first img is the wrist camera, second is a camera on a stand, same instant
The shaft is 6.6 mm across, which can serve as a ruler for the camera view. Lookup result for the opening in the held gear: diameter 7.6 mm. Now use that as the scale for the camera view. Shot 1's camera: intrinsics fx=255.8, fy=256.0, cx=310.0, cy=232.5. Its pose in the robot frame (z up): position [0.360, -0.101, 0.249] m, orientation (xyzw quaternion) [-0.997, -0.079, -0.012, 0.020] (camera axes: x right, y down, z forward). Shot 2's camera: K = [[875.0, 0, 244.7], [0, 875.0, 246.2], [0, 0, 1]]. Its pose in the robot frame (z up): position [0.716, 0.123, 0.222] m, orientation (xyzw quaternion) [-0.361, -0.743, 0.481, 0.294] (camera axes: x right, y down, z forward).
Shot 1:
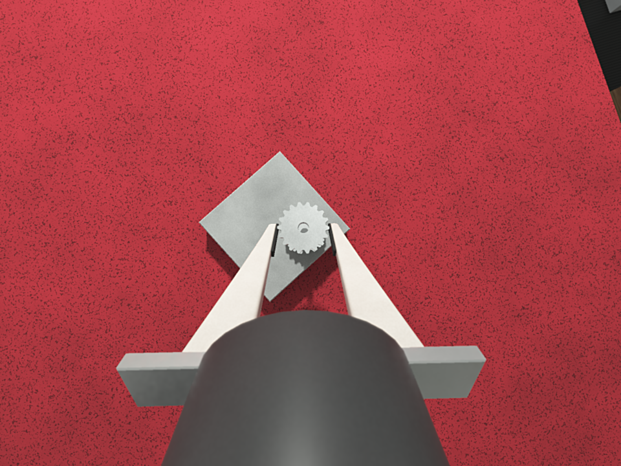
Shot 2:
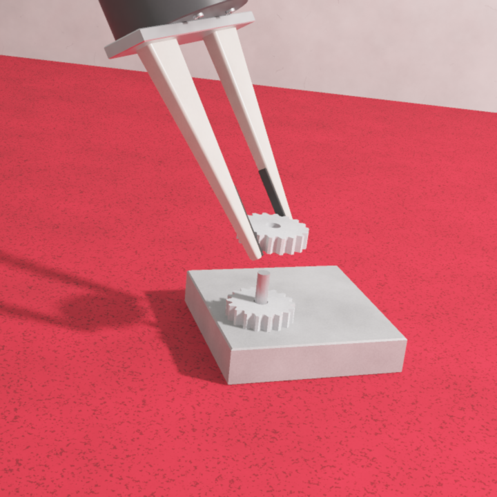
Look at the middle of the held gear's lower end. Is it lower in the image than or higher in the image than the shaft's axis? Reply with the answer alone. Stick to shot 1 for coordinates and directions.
Higher

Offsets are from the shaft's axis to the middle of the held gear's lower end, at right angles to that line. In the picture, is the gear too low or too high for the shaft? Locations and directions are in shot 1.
It's too high in the picture.
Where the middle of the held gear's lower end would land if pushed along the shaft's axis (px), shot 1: [303, 229]
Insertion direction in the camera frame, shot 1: [-0.03, 0.04, 1.00]
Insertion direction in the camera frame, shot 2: [-0.09, 0.93, 0.36]
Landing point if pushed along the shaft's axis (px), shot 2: [267, 272]
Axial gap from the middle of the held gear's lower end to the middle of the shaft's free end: 18 mm

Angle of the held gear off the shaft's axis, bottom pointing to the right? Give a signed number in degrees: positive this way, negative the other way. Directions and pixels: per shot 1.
1
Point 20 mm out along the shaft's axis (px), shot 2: [267, 236]
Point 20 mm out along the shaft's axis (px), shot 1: [304, 231]
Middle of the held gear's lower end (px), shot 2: [271, 241]
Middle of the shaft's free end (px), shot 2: [263, 272]
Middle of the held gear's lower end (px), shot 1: [303, 228]

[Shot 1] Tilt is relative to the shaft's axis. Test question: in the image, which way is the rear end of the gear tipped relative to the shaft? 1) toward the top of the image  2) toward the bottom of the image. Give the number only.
1
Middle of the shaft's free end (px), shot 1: [304, 232]
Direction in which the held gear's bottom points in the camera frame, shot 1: [-0.01, 0.07, 1.00]
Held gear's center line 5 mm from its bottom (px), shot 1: [303, 228]
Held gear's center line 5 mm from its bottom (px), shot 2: [272, 232]
